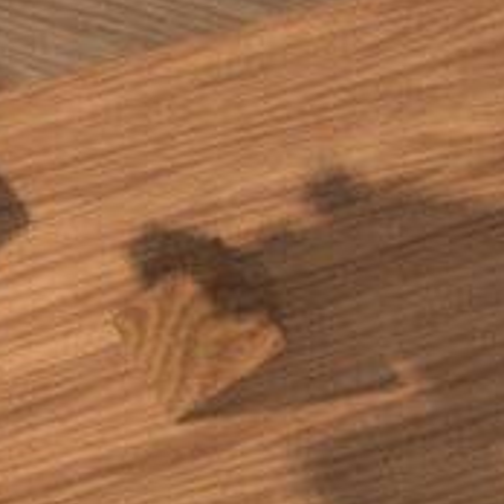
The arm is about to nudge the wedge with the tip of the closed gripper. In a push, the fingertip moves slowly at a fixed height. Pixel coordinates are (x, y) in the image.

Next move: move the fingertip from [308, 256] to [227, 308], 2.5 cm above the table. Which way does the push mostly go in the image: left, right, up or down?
left

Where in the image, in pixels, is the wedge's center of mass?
[212, 321]

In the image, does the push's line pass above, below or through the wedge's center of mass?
Through it

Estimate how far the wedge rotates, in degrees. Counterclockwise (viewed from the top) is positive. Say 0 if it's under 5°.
0
